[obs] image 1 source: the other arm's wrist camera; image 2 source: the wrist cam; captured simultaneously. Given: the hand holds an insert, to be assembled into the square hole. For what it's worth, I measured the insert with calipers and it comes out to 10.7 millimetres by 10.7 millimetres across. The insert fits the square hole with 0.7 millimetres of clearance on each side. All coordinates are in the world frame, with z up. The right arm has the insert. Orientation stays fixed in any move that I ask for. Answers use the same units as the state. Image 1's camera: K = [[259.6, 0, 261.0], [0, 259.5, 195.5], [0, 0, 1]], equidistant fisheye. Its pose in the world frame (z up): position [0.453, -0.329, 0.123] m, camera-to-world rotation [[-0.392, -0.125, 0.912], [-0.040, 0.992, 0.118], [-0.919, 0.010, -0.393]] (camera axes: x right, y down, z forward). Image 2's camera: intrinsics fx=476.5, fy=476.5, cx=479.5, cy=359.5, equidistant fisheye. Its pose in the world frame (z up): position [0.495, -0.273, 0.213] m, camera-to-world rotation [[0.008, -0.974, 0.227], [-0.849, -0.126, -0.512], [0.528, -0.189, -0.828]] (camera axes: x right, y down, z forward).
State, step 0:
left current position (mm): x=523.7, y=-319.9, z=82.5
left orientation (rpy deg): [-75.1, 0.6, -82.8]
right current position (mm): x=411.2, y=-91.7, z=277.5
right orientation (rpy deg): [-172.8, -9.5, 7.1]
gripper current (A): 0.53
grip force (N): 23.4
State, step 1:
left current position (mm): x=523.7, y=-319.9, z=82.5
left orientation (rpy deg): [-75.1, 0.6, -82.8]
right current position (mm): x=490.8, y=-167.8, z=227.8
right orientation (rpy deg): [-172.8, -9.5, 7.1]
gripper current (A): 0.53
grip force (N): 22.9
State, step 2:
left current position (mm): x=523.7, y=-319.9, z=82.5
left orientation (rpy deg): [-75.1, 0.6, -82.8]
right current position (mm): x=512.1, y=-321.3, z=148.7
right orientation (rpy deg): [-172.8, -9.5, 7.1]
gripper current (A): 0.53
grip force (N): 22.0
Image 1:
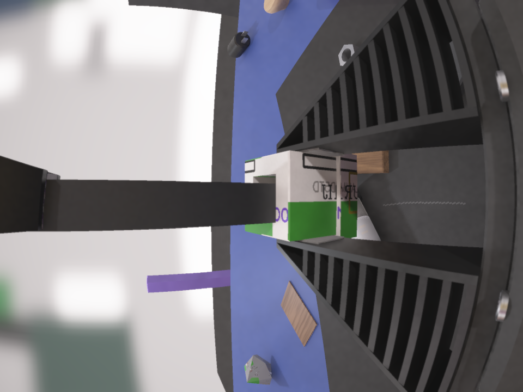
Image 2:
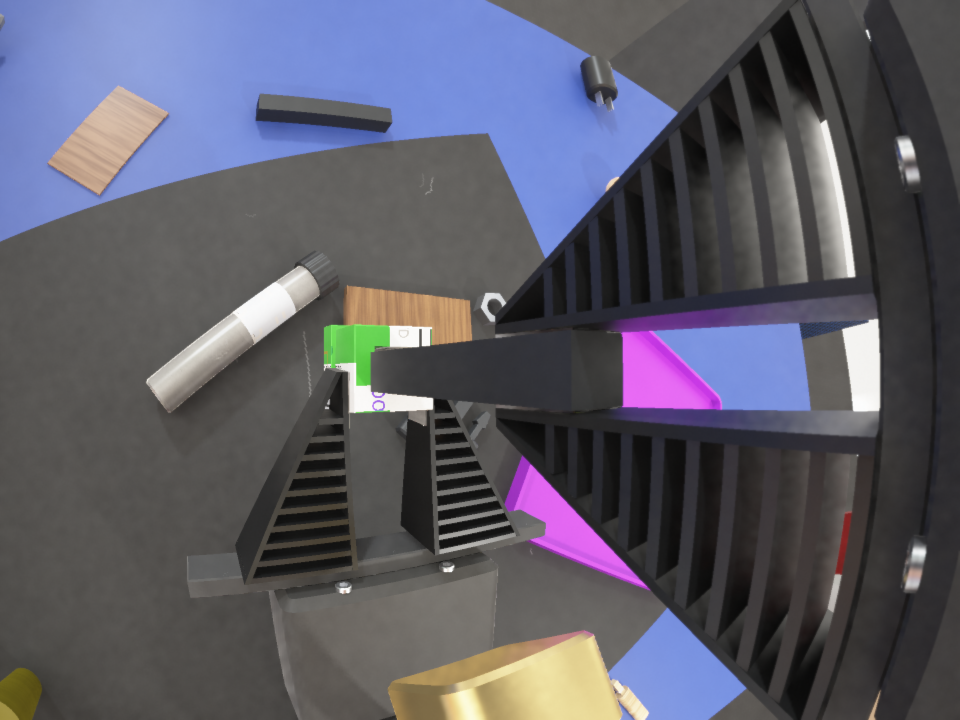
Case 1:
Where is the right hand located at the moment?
x=512.1, y=-321.3, z=148.7
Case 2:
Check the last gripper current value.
0.53 A
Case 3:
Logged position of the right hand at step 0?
x=411.2, y=-91.7, z=277.5
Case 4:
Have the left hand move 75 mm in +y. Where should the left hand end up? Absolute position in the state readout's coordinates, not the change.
x=523.7, y=-244.9, z=82.5
